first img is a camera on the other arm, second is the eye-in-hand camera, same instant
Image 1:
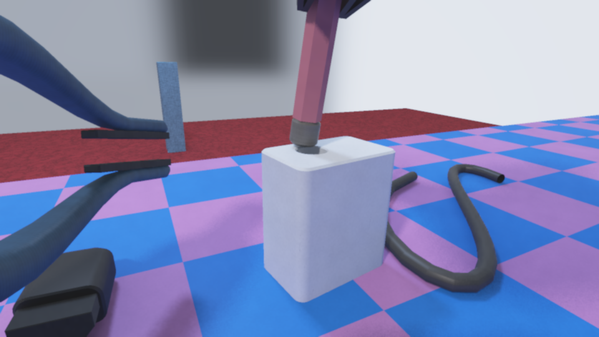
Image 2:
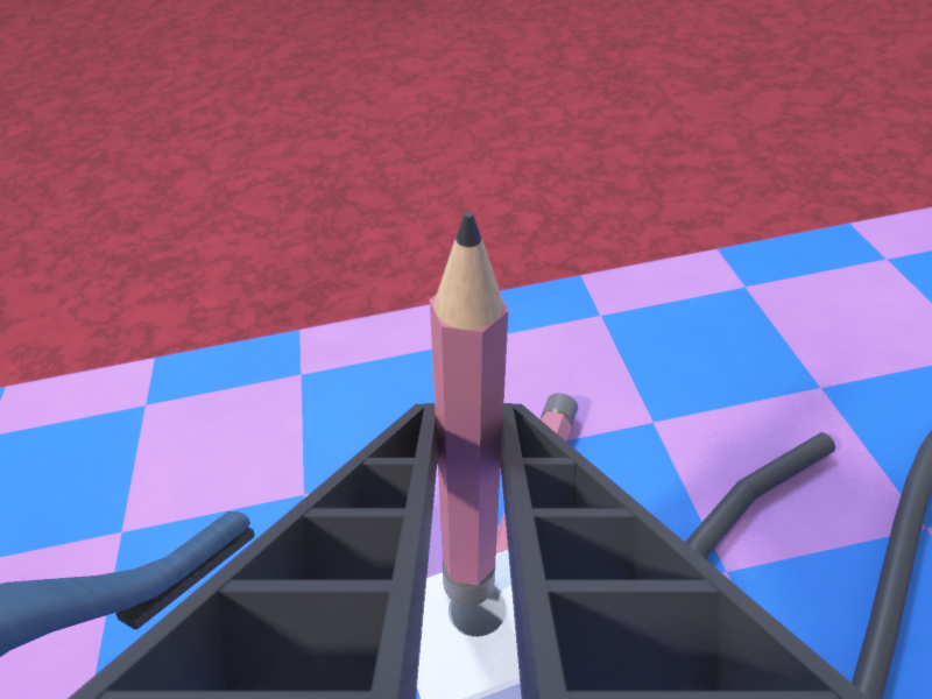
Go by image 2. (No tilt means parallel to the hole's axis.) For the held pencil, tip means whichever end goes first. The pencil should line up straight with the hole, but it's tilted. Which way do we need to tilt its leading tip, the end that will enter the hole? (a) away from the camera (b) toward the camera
b
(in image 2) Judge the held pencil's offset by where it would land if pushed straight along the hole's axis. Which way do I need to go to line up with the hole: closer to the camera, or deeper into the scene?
Closer to the camera.
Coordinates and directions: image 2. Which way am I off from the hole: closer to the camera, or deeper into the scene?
Deeper into the scene.
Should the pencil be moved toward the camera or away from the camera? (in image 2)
toward the camera
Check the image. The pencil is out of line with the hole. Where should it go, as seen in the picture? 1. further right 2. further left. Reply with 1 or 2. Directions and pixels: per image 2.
1
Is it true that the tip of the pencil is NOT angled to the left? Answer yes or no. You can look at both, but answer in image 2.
no
